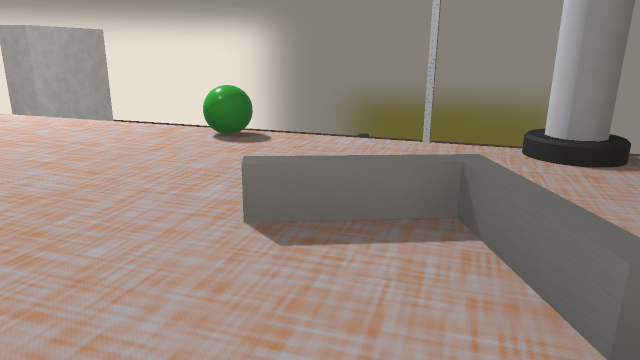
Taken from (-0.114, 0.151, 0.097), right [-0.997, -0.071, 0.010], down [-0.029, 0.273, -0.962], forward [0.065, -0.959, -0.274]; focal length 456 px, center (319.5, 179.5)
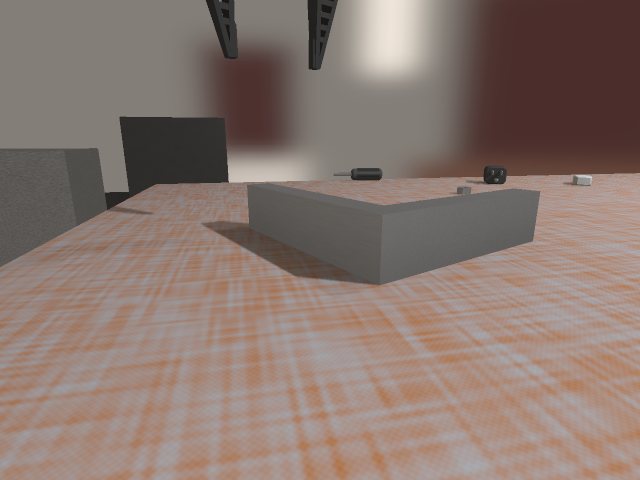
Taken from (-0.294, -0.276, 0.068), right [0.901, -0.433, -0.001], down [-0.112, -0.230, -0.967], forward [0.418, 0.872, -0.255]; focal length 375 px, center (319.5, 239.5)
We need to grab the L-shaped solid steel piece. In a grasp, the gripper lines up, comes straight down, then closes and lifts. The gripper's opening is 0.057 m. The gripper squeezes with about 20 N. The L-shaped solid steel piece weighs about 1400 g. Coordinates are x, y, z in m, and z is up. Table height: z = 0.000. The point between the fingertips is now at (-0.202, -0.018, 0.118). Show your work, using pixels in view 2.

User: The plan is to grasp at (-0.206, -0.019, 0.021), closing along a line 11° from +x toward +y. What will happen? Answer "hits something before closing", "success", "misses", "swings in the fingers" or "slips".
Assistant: Open fingertips: (240, 212) and (308, 204)
Their height above the table: 0.021 m
Way in: clear.
The fingers overlap it by 0.014 m from their tips.
Width at the pads: 0.018 m
Once gripped, the pads press on it head-on.
Weight: about 1400 g
Center of mass: (380, 223), 0.079 m horizontally from the middle of where it's gripped
That's more twist than the pads can resist.
Answer: swings in the fingers
